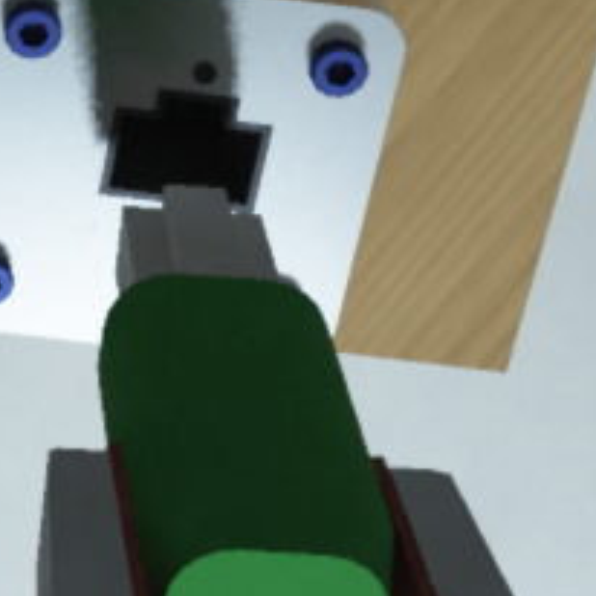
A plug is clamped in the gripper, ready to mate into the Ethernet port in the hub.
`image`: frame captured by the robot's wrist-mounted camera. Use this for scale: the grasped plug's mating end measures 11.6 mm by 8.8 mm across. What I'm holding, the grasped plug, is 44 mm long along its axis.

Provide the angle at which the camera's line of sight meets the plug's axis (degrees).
33
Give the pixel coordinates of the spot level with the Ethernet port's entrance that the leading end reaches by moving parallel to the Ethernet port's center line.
(175, 200)
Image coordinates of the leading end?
(186, 242)
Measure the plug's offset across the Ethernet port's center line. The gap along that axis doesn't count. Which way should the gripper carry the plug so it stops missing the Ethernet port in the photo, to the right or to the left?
It should carry it to the right.
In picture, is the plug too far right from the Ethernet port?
No
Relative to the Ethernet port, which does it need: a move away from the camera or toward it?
toward
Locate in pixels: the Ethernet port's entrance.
(185, 160)
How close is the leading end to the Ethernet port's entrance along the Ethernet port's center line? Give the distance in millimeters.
6.4 mm
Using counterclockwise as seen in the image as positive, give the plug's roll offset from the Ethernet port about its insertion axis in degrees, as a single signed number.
4
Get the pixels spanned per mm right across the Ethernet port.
11.7
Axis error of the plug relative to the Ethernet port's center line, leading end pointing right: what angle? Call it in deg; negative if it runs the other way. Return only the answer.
1
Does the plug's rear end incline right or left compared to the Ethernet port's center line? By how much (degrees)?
1° left
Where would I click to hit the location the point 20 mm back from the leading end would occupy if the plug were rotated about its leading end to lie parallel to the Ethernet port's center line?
(226, 391)
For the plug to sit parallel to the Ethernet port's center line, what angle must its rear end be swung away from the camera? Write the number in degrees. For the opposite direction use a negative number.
1
